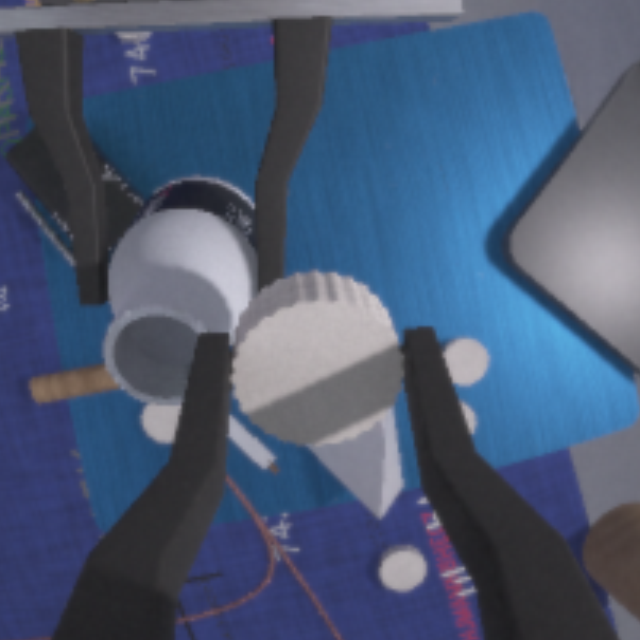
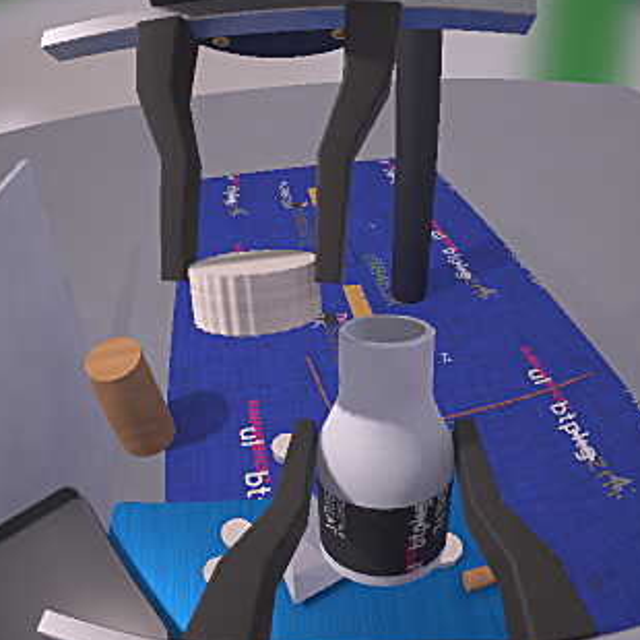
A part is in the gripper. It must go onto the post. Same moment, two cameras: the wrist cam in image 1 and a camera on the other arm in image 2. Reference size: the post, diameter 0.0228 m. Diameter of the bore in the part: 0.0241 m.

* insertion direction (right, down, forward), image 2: [0.00, 0.98, 0.21]
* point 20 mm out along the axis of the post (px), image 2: (387, 244)
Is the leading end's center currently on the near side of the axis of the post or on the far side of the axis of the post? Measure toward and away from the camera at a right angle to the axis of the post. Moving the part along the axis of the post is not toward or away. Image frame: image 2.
near side
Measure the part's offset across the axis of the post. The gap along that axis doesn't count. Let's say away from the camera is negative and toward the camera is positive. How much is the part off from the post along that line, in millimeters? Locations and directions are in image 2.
+2 mm
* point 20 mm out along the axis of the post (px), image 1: (142, 413)
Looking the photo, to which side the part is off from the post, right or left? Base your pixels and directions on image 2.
Left
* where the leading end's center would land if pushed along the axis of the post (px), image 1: (312, 331)
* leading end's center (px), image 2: (258, 314)
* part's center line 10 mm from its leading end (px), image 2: (254, 271)
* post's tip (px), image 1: (160, 358)
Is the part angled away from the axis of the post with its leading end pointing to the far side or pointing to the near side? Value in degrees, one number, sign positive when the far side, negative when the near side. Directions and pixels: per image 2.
0
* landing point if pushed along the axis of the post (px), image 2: (259, 335)
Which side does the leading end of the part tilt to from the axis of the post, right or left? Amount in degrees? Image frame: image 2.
right, 2°
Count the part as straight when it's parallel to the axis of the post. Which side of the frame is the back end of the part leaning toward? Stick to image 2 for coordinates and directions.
Left
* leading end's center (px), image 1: (313, 343)
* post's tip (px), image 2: (386, 328)
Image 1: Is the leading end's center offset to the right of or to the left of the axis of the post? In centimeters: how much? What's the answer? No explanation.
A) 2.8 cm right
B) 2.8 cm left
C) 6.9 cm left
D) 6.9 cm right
A
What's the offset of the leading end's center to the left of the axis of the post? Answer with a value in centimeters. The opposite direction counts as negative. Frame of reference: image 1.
-2.8
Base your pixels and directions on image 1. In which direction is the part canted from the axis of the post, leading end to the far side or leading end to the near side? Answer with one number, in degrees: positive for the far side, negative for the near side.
0
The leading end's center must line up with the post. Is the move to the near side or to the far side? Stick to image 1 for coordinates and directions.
far side
